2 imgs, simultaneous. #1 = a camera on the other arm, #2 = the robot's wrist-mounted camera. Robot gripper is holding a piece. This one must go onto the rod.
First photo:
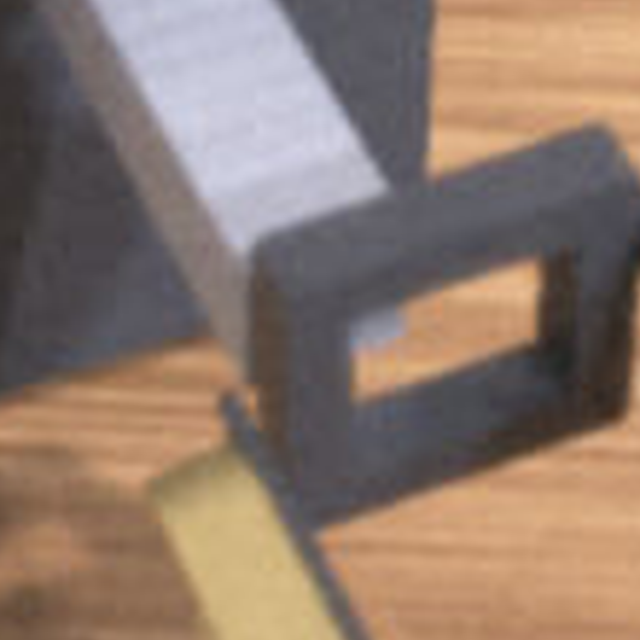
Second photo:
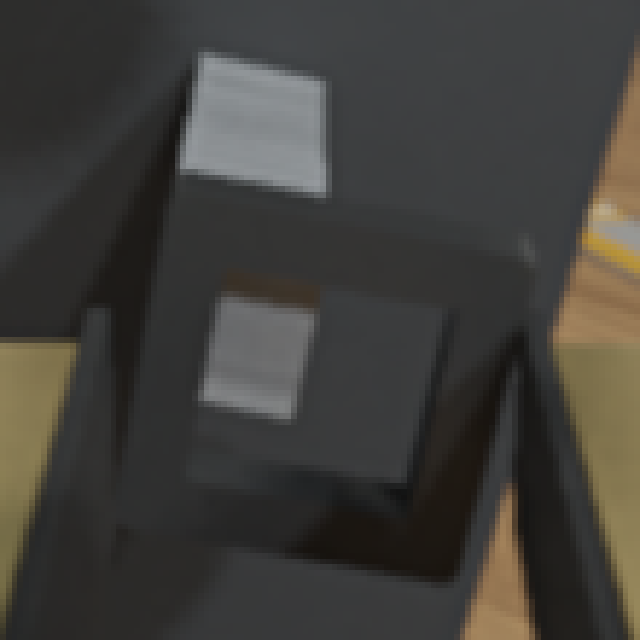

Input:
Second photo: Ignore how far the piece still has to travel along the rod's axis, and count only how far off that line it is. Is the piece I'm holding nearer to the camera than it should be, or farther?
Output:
It's farther than it should be.
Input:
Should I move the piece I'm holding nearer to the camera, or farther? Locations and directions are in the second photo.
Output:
I should move it nearer.
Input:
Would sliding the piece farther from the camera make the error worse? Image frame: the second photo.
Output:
Yes
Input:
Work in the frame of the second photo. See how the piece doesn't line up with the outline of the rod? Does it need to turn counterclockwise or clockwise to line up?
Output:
clockwise
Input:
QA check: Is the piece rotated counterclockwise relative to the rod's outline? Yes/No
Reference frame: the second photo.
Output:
Yes
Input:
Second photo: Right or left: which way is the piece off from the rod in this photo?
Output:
It's off to the right.
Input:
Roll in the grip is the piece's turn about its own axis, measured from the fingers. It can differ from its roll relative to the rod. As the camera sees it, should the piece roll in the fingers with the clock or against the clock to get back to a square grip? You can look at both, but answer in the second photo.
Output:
against the clock
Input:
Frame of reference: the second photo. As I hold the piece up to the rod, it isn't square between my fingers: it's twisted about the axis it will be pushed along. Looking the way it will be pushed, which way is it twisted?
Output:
Clockwise
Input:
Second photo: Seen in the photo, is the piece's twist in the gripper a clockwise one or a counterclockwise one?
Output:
It's a clockwise twist.
